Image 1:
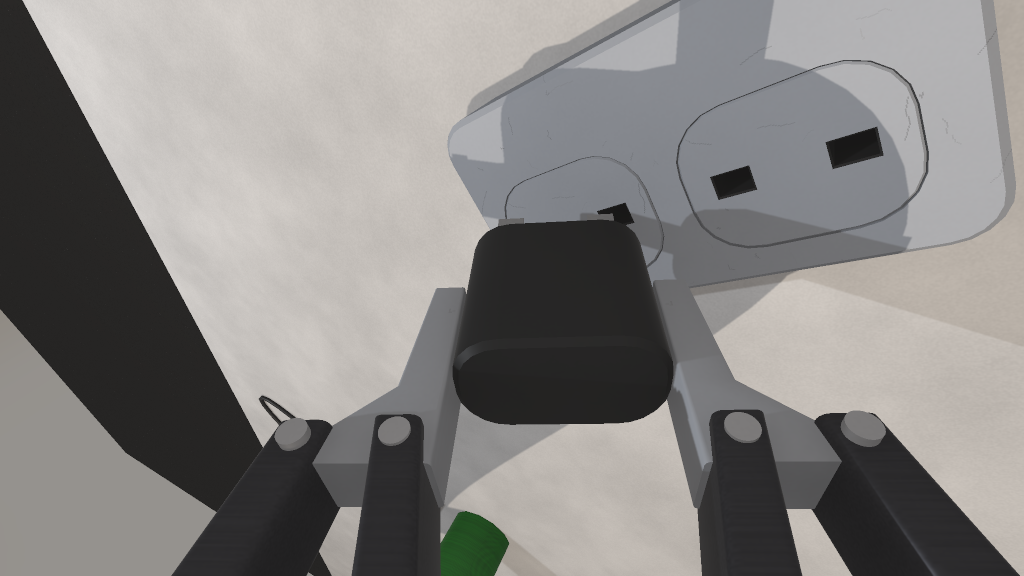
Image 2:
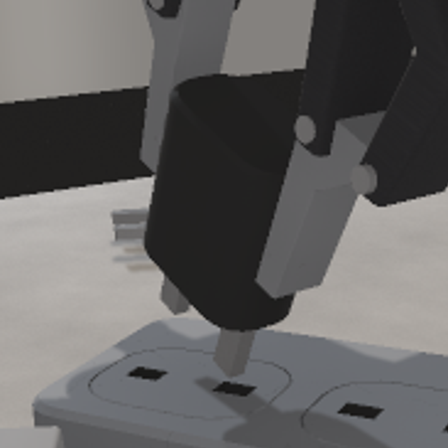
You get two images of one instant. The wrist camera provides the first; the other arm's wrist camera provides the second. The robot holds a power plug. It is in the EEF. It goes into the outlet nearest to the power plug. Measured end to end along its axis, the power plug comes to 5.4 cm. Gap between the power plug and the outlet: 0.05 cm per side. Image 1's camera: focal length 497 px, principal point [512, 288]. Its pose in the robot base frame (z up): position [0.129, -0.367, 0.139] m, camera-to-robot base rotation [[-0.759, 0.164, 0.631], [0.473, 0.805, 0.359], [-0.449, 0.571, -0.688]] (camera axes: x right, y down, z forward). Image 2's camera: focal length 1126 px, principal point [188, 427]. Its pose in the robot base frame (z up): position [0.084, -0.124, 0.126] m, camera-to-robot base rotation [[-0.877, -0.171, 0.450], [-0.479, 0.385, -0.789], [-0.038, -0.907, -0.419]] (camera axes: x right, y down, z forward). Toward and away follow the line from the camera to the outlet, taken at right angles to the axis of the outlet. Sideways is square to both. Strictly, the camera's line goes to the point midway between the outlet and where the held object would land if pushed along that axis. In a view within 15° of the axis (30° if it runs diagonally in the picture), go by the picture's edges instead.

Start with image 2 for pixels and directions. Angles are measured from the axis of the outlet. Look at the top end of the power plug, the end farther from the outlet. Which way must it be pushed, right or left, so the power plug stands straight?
Left
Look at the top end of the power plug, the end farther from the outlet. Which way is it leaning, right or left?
Right
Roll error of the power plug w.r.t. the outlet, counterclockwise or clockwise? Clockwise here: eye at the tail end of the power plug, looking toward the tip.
Clockwise
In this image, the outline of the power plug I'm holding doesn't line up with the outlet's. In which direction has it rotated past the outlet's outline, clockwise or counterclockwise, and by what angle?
Clockwise, 27°.
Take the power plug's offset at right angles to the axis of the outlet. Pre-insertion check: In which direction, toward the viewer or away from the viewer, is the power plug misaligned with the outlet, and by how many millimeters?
Away from the viewer, 5.7 mm
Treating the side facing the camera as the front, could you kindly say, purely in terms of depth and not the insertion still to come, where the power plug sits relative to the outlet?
Behind it
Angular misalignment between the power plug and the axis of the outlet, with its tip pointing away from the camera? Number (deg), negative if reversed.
21
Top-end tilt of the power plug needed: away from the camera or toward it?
The top end needs tilting 21° away from the camera.
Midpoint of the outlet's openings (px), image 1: [578, 227]
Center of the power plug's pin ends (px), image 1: [555, 222]
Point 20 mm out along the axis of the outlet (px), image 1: [549, 267]
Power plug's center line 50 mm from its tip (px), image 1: [560, 371]
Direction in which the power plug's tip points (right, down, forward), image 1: [0.05, -0.62, 0.78]
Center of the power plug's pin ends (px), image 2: [200, 336]
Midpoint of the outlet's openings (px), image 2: [190, 381]
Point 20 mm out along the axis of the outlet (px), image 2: [186, 293]
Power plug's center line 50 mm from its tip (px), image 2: [249, 139]
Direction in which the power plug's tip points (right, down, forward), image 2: [-0.18, 0.69, 0.70]
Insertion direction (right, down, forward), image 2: [0.04, 0.91, 0.42]
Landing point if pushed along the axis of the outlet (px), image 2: [201, 370]
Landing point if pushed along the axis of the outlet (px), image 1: [567, 207]
